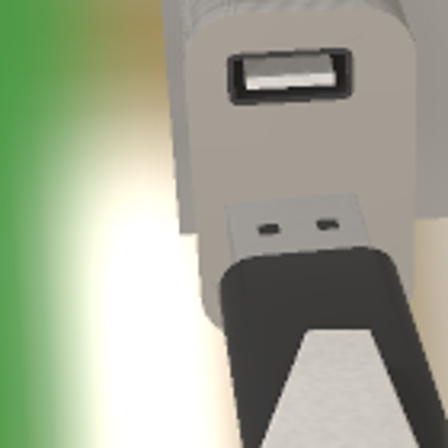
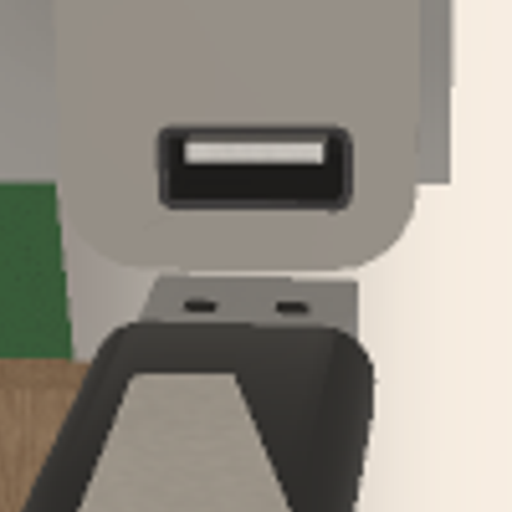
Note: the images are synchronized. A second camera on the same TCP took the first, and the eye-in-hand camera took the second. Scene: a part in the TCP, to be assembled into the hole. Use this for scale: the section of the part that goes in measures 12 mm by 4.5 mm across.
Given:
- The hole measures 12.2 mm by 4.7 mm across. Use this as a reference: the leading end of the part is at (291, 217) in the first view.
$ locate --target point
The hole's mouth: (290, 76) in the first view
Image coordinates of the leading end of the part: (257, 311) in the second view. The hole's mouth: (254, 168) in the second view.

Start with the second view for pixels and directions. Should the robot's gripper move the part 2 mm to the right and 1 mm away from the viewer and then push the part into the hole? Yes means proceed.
No. That move goes the wrong way. Swing the part's tail end 3° to the right, pivoting on its tip. Move the part 2 mm to the left and 1 mm away from the viewer. Then guide it straight in.

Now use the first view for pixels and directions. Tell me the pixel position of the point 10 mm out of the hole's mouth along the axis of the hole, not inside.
(297, 117)

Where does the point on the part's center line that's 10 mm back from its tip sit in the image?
(305, 273)

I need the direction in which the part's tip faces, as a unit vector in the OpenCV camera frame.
[-0.13, -0.53, 0.84]

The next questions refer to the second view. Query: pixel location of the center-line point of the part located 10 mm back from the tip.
(238, 370)

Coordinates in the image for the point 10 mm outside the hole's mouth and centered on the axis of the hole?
(244, 210)

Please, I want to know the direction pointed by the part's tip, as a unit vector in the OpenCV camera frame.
[0.15, -0.33, 0.93]

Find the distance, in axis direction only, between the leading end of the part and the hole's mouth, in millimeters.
30 mm

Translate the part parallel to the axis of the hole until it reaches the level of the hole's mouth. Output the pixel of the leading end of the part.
(285, 167)

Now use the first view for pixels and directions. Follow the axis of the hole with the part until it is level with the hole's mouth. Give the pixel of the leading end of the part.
(270, 78)
